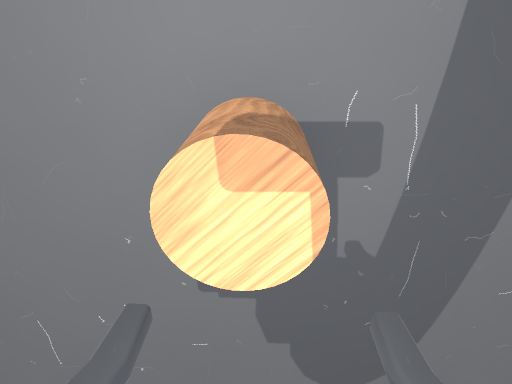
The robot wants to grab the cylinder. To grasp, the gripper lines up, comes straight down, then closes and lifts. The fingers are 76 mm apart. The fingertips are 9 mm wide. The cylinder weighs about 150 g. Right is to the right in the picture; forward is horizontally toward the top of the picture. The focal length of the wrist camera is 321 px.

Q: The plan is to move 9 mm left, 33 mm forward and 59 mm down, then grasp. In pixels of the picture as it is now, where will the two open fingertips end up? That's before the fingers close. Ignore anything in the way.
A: (164, 165) and (326, 169)

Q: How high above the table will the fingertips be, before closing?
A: 35 mm

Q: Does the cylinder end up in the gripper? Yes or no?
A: Yes

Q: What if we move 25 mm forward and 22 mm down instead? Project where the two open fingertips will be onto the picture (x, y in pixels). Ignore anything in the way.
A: (161, 219) and (364, 224)
